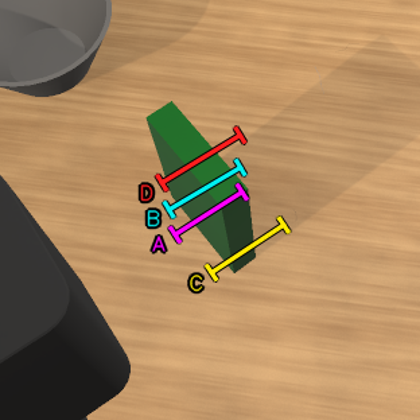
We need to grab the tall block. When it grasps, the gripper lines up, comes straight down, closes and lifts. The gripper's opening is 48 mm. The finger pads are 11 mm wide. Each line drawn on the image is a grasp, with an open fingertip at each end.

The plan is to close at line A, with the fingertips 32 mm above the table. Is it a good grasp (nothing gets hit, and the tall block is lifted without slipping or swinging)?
Yes.
